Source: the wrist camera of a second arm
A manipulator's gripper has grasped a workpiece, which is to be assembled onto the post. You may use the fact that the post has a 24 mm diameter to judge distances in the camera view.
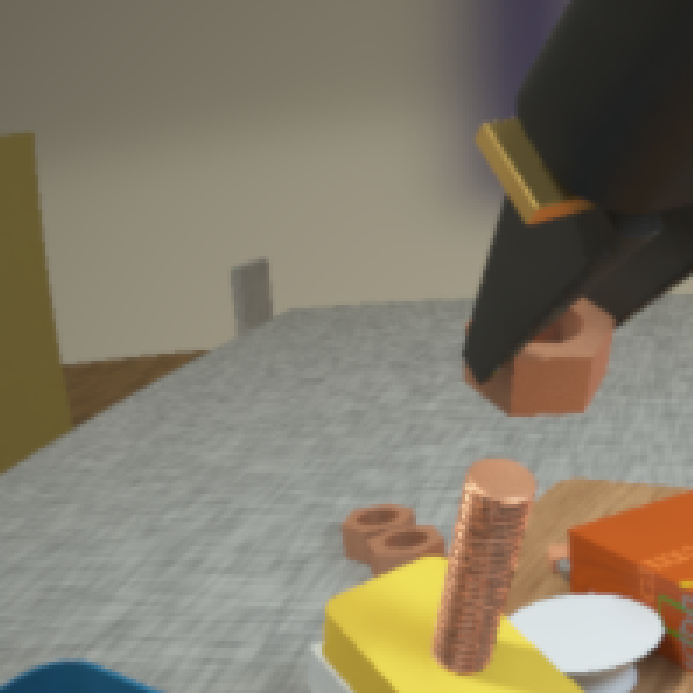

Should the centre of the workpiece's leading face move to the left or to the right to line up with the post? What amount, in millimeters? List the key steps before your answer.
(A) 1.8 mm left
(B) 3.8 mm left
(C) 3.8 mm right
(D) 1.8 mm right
Leading end at (535, 377), post at (502, 478)
Gap along the axis ≈ 38.5 mm
Pushed straight on, it lands at (508, 476)
Its miss has a component of 5.5 px to the right
Scale that way ≈ 3.07 px/mm
Offset = 5.5 / 3.07 = 1.8 mm
Answer: A

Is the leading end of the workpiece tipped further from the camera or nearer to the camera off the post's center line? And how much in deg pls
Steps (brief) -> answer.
If it were straight, the workpiece would be seen about 59° from end-on
It's seen about 55° from end-on
Its back end leans 59 - 55 = 4° nearer to the camera, so its leading end points further from the camera
Answer: 4 degrees further

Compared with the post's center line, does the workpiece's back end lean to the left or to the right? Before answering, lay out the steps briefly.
Leading end at (535, 377)
10 mm back along its center line: (538, 349)
If it were straight, that would be at (543, 349)
The difference has a component of 4.3 px to the left
At about 3.35 px/mm, that's 4.3 / 3.35 = 1.3 mm
Its back end leans asin(1.3 / 10) = 7° that way, so its leading end points to the right
Answer: left

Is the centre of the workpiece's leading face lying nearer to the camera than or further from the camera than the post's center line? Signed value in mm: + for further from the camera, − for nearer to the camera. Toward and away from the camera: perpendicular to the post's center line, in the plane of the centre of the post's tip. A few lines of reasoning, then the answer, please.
Leading end at (535, 377), post at (502, 478)
Gap along the axis ≈ 38.5 mm
Pushed straight on, it lands at (508, 476)
Its miss has a component of 2.9 px further from the camera
Scale that way ≈ 1.84 px/mm
Offset = 2.9 / 1.84 = 1.6 mm
Answer: 1.6
